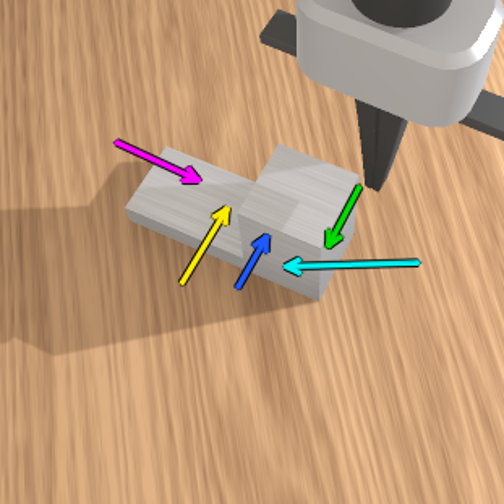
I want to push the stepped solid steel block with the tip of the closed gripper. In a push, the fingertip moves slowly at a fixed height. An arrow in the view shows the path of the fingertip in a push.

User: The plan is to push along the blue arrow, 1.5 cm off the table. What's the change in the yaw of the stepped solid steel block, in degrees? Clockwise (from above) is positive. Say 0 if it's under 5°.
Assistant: 0
